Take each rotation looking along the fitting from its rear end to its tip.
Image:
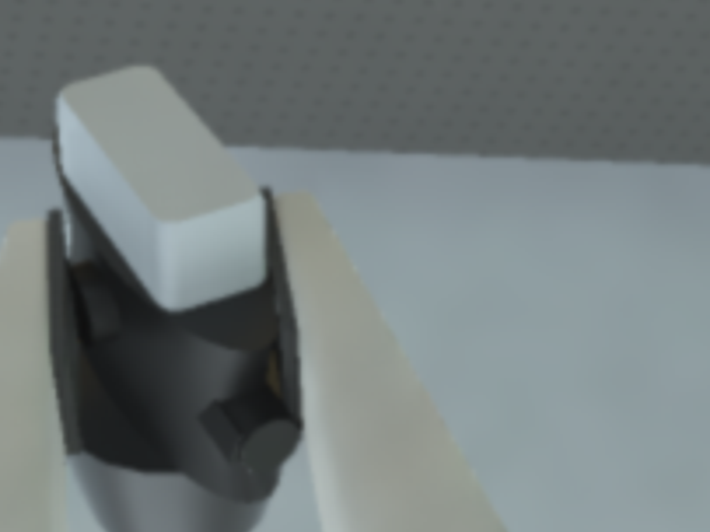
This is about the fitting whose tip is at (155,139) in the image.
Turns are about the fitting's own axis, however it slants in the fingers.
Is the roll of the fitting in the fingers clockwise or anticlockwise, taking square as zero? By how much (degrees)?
21° clockwise

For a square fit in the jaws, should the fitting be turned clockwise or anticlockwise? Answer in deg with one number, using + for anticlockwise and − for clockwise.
21

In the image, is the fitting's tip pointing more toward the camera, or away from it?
Toward
